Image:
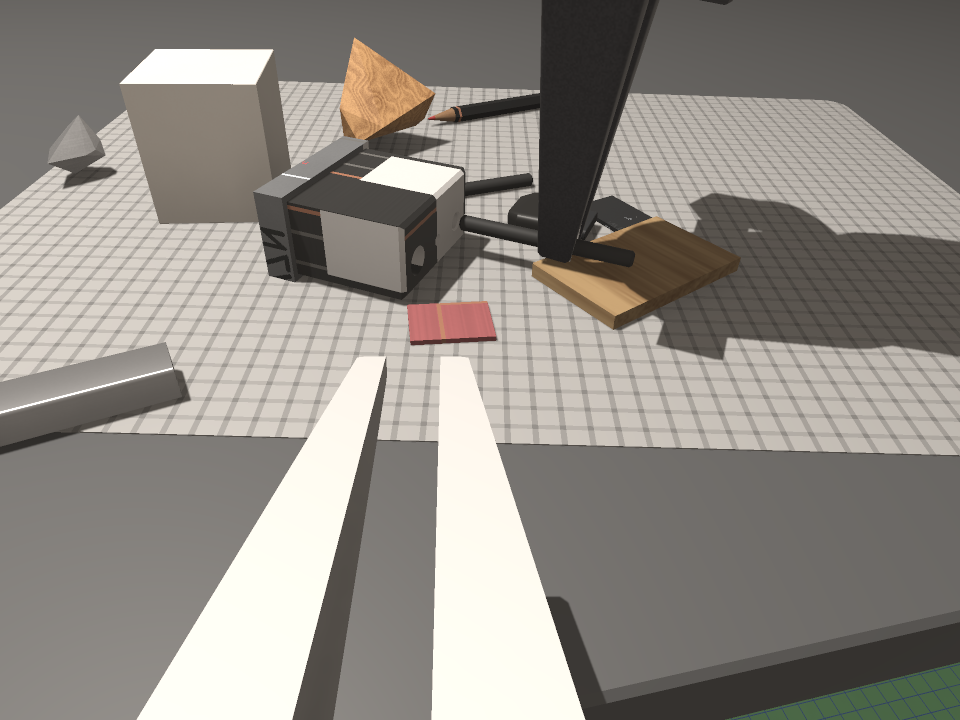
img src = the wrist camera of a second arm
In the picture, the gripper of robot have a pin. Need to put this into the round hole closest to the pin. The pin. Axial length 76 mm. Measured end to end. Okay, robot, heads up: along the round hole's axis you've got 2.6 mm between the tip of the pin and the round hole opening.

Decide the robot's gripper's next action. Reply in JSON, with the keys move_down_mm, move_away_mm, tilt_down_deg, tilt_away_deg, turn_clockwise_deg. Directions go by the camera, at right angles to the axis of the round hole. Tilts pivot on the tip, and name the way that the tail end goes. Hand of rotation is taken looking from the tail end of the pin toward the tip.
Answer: {"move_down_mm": 0.1, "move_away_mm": 0.0, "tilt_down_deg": 0, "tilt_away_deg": 0, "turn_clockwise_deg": 0}
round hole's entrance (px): (455, 221)
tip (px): (461, 222)
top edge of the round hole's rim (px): (457, 213)
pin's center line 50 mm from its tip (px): (571, 246)
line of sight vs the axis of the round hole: 69 degrees
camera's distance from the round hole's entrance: 30.5 cm
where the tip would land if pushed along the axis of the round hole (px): (456, 221)
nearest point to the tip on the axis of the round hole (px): (461, 222)
